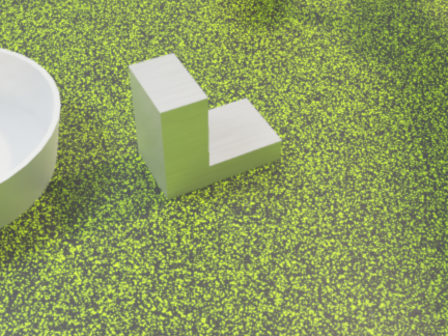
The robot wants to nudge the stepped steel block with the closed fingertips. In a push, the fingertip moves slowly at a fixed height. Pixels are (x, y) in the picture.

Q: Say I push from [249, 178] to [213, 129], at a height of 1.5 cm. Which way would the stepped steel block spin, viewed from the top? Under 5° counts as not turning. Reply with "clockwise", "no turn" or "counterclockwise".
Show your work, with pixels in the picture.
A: In the picture, it goes mostly up.
The center of mass is at [188, 131]. Projected to the push's height, it's at [189, 145].
The push's line passes right of the center of mass.
Pushing up, right of the center of mass, turns it counterclockwise.
Answer: counterclockwise
